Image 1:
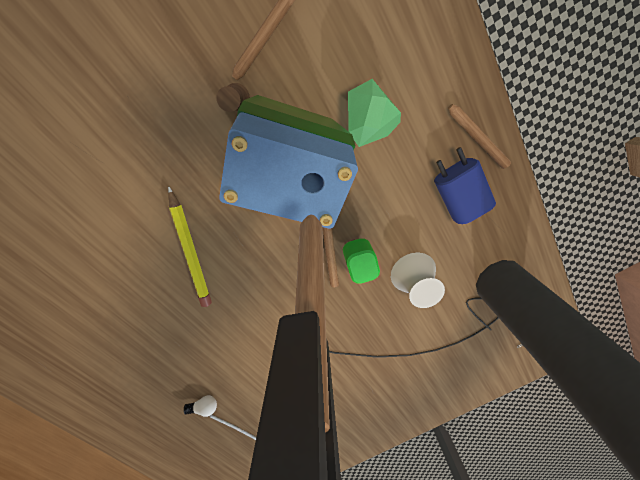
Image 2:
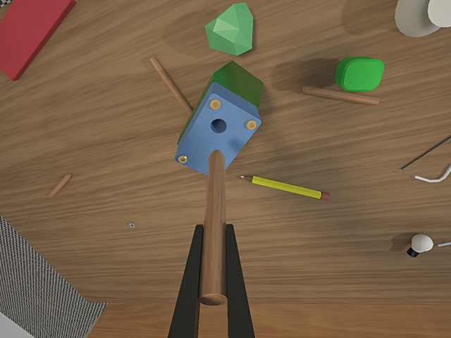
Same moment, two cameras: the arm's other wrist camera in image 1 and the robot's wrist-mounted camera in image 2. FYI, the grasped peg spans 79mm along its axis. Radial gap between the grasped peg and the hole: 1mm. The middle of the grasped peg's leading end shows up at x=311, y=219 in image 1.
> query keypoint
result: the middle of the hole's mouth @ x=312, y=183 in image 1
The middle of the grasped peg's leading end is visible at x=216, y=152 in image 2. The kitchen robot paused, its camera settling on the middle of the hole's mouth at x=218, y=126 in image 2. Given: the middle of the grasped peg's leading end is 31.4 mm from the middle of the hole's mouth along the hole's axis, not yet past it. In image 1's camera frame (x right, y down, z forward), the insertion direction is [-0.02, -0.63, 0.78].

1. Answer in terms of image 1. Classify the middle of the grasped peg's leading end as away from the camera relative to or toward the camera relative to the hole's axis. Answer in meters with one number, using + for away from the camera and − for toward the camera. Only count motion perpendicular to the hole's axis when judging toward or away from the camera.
-0.0007
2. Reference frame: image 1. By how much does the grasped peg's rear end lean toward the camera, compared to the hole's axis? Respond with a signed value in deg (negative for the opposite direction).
0
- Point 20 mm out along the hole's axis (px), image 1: x=312, y=205
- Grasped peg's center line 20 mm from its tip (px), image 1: x=310, y=251
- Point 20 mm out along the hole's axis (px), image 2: x=218, y=141
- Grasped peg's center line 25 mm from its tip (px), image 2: x=216, y=181
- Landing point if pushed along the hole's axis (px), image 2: x=217, y=127
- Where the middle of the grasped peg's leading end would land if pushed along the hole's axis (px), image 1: x=311, y=182
